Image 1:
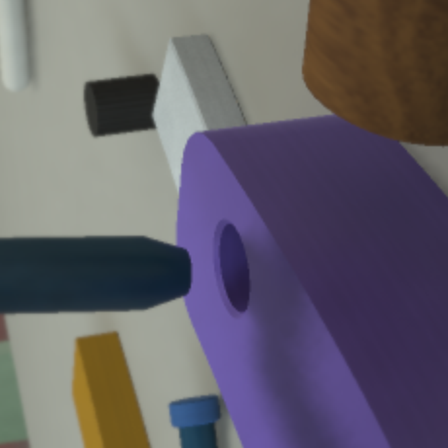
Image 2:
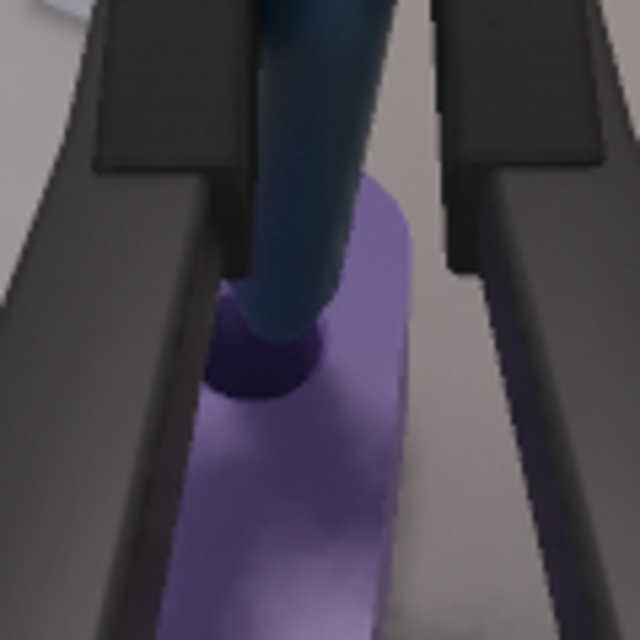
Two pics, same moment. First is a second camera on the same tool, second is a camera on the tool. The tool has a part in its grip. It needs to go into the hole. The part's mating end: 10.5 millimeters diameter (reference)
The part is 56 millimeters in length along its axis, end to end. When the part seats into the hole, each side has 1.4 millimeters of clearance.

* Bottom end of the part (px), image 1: [184, 272]
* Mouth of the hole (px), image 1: [230, 269]
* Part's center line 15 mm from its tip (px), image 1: [82, 274]
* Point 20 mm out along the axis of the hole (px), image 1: [102, 290]
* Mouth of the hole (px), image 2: [255, 339]
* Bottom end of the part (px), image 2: [277, 311]
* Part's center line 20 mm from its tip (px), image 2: [299, 179]
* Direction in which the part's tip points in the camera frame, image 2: [-0.11, 0.66, 0.74]
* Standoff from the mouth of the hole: 8.5 mm
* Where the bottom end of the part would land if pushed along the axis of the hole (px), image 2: [281, 359]
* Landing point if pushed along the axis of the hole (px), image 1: [237, 263]
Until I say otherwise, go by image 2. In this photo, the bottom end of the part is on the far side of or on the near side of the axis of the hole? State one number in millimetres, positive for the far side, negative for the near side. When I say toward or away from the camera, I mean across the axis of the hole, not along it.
-2.6
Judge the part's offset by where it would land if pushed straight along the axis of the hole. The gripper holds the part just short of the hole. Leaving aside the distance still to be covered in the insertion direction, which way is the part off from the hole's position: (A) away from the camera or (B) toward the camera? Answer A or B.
B
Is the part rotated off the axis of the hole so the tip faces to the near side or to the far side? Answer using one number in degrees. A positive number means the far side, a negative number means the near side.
-1.3
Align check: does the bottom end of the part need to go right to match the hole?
No
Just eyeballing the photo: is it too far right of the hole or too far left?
It's too far right.
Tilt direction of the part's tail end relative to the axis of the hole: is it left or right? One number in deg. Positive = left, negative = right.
-7.8
